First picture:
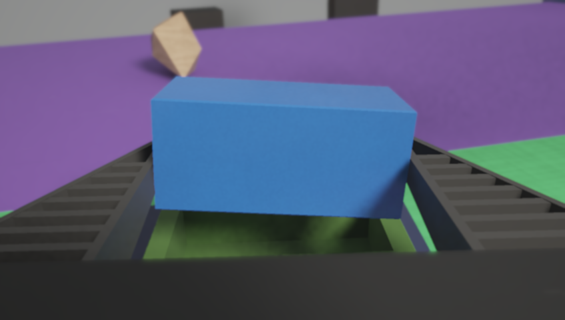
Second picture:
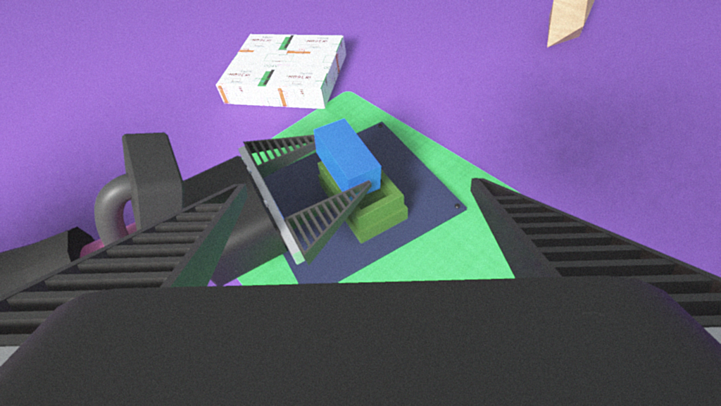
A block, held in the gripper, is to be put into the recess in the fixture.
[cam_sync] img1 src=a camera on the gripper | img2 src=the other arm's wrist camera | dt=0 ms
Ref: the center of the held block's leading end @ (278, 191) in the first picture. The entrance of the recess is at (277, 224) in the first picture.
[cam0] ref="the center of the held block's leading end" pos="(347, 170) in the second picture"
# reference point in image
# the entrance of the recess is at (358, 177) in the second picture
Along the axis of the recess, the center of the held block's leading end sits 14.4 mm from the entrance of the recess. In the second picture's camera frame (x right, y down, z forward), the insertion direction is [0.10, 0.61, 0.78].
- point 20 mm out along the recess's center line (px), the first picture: (275, 157)
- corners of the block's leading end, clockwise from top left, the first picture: (177, 168), (377, 177), (400, 220), (155, 210)
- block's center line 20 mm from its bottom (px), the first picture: (283, 111)
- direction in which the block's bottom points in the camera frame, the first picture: [-0.05, 0.94, 0.35]
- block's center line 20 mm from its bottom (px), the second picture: (346, 151)
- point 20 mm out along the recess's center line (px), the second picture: (355, 159)
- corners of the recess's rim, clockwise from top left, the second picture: (326, 163), (356, 149), (393, 193), (360, 209)
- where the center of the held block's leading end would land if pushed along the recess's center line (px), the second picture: (349, 182)
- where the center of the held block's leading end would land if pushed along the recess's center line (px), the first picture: (280, 242)
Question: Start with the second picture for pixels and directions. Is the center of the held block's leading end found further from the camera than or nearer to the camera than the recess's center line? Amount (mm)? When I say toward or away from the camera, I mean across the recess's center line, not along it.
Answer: nearer, 3.4 mm
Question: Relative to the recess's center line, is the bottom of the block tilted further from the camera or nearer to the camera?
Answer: further
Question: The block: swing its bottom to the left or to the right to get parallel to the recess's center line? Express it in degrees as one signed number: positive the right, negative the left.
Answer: 5.3
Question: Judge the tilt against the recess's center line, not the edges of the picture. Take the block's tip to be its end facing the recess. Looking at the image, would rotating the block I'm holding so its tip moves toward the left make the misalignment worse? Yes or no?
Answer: Yes
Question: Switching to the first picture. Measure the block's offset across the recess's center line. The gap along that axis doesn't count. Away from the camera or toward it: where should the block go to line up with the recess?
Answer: Away from it
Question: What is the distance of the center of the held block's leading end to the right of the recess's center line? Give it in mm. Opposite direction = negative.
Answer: 0.4
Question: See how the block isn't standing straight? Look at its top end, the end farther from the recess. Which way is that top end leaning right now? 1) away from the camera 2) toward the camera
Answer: 1
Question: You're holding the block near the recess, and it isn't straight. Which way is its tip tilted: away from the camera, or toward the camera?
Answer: toward
